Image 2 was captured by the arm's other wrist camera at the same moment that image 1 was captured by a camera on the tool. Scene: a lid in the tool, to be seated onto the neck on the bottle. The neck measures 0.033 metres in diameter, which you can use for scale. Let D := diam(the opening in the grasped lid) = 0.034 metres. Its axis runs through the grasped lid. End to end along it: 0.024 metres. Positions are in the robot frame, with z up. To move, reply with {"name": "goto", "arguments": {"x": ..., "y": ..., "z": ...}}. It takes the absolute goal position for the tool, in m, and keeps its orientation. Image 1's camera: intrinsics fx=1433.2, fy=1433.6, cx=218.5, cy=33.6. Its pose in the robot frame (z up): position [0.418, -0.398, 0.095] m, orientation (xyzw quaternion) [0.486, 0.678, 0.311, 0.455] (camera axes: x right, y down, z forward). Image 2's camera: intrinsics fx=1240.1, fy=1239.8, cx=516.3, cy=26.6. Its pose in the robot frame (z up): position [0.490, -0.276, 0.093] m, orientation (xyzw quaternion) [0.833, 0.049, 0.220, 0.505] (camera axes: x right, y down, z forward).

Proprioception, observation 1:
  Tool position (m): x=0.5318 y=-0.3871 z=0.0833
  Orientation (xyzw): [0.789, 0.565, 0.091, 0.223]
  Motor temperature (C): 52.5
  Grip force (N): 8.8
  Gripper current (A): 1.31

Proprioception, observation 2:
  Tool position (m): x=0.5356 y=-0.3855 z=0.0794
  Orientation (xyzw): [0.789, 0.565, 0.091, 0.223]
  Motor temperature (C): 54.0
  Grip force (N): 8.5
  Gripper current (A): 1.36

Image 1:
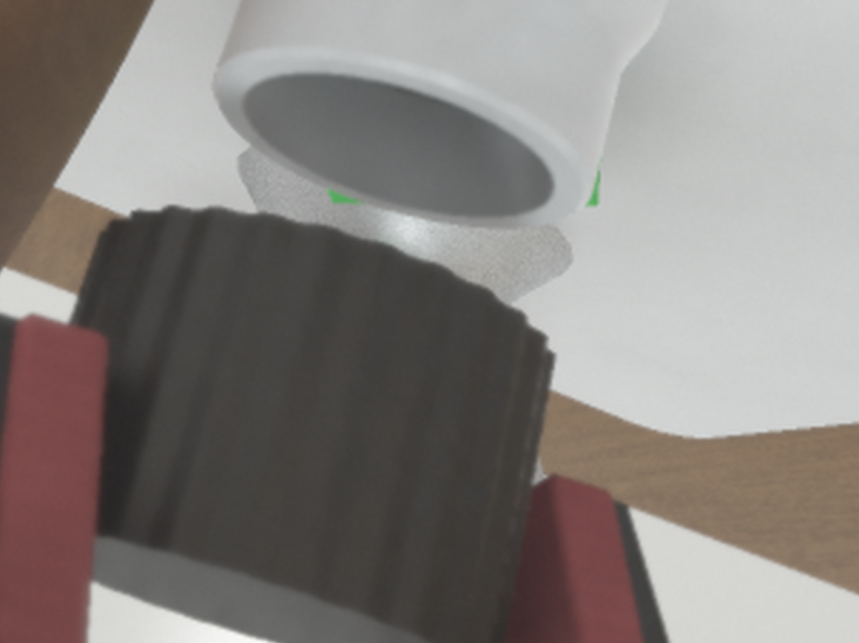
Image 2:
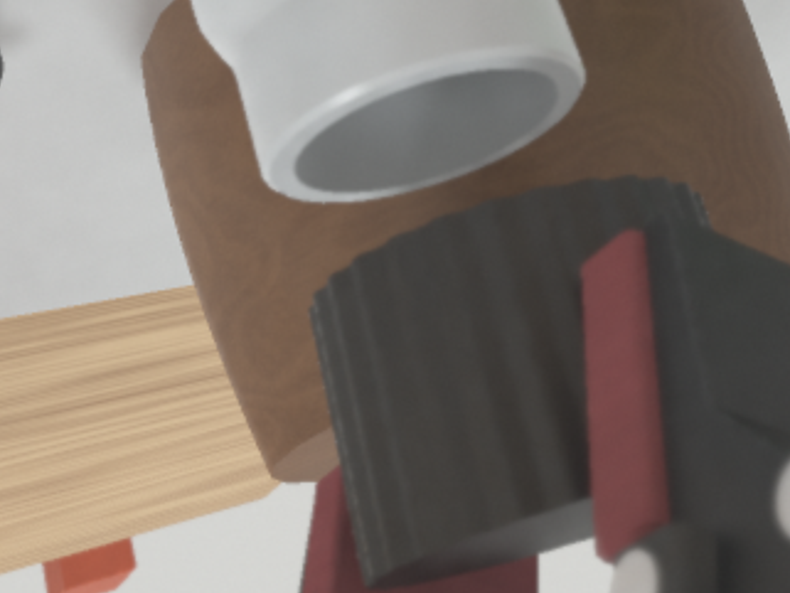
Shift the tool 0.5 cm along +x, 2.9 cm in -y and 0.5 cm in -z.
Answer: {"name": "goto", "arguments": {"x": 0.5406, "y": -0.4145, "z": 0.0744}}
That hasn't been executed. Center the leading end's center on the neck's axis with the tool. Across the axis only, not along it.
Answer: {"name": "goto", "arguments": {"x": 0.5312, "y": -0.3839, "z": 0.0794}}
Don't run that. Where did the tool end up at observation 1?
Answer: x=0.5318 y=-0.3871 z=0.0833
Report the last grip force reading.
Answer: 8.5 N
